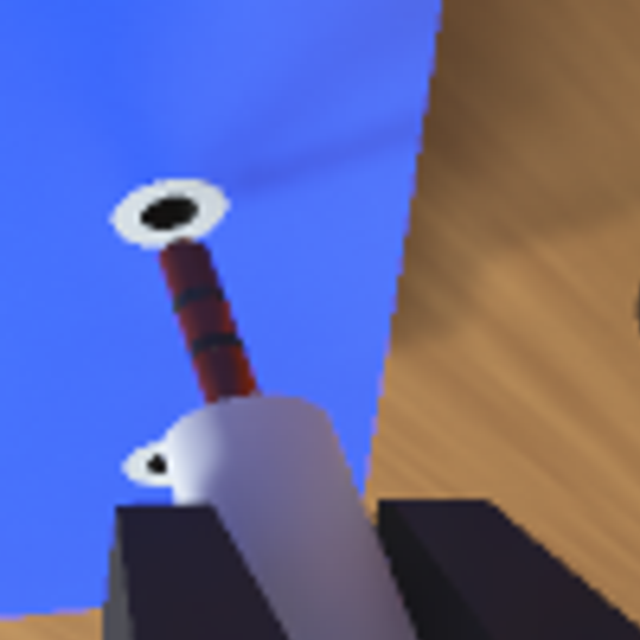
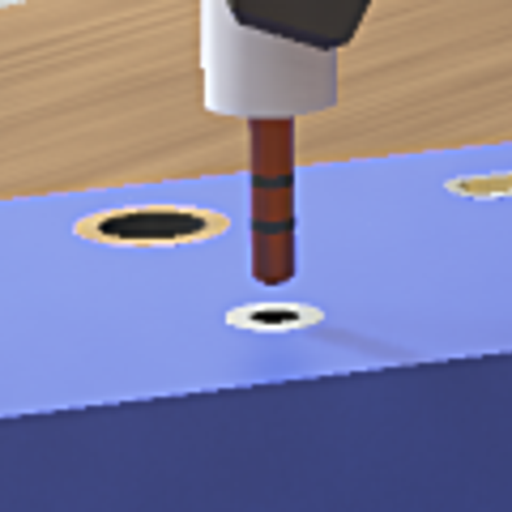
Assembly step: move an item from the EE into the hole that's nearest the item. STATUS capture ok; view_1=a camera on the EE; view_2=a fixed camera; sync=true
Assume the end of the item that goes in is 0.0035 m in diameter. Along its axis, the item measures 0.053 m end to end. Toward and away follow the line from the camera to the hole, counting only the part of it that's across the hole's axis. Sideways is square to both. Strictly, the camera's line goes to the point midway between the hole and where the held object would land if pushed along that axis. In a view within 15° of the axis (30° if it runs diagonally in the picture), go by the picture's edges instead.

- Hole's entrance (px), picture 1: (169, 212)
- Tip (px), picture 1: (180, 247)
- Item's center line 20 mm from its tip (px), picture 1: (278, 532)
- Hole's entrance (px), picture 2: (274, 317)
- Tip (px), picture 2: (273, 281)
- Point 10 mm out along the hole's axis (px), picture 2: (272, 190)
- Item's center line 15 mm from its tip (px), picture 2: (270, 88)
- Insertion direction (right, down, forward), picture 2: [0.03, 0.90, 0.44]
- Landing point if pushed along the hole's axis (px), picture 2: (274, 317)
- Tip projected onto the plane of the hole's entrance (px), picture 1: (169, 213)
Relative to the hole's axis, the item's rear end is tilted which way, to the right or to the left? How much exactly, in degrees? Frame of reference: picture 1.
Right, 0.1°
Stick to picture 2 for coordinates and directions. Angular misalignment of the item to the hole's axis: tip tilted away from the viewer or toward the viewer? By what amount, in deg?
0.0°
